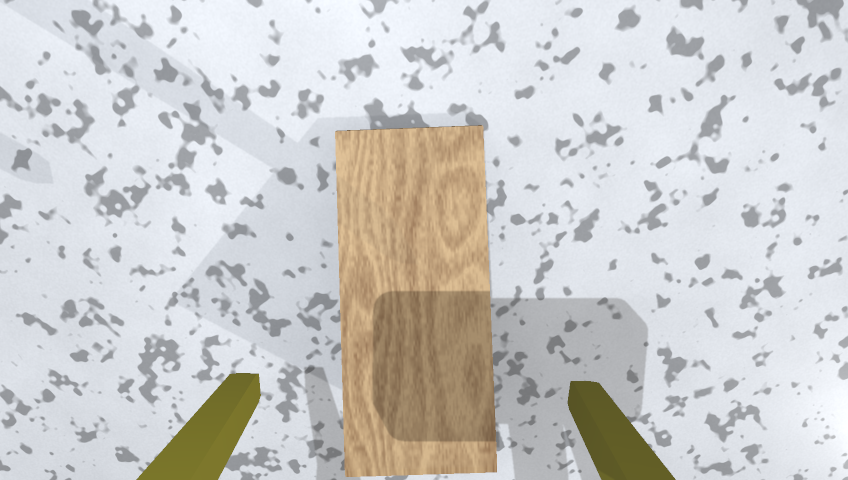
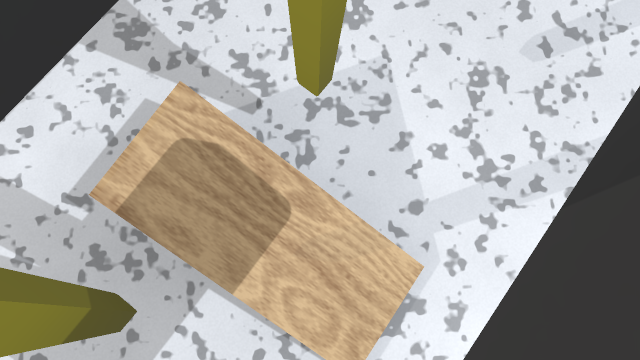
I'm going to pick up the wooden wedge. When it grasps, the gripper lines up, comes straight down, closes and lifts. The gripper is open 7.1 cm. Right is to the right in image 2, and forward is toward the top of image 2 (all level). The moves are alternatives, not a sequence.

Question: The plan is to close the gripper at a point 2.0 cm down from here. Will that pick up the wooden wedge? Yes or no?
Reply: Yes

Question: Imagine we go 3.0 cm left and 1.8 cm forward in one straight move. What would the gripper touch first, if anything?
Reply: Nothing

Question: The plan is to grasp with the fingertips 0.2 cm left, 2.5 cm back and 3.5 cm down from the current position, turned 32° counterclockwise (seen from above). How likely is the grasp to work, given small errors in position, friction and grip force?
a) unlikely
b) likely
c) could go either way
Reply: a

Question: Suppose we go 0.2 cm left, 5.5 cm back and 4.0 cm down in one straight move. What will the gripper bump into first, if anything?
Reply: The wooden wedge

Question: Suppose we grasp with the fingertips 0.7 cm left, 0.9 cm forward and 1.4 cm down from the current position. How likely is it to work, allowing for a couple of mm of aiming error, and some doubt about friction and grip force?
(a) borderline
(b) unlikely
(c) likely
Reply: c

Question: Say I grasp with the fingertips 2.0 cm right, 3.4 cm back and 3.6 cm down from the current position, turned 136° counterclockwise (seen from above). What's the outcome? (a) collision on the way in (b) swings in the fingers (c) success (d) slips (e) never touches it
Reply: d
